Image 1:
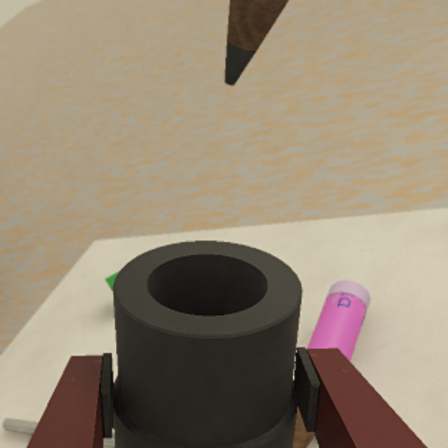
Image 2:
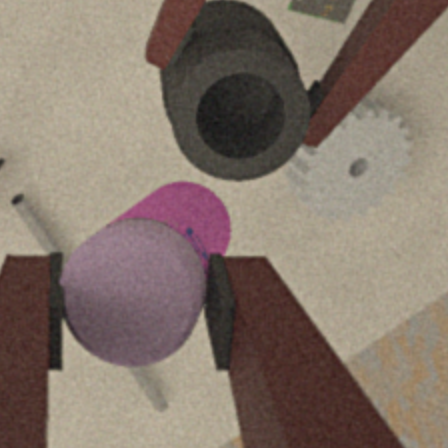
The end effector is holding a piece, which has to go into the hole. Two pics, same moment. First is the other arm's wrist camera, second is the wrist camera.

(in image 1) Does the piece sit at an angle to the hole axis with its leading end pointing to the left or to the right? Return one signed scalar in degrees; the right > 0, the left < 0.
-16
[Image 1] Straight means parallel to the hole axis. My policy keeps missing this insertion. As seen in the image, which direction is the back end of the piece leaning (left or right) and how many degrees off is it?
Right, 16 degrees
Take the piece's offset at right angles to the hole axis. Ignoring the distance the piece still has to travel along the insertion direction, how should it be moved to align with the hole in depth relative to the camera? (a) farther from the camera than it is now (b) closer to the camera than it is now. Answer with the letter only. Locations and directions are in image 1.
b
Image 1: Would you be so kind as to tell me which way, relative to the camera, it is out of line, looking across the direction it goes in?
Away from the camera
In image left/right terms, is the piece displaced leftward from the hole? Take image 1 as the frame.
No
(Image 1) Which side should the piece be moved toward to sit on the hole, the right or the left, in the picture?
left
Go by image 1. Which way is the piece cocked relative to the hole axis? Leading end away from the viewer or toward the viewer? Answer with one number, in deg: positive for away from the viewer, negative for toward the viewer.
8
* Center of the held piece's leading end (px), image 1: [229, 83]
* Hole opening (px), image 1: [207, 283]
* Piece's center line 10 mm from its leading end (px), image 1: [248, 26]
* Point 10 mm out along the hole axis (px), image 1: [208, 232]
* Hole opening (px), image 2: [240, 116]
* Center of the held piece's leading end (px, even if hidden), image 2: [196, 212]
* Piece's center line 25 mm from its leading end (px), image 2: [185, 226]
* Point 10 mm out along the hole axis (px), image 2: [244, 129]
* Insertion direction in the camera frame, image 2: [0.03, -0.39, 0.92]
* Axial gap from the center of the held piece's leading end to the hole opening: 30.0 mm
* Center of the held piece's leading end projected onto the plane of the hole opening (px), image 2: [189, 167]
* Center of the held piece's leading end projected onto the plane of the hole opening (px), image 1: [223, 238]
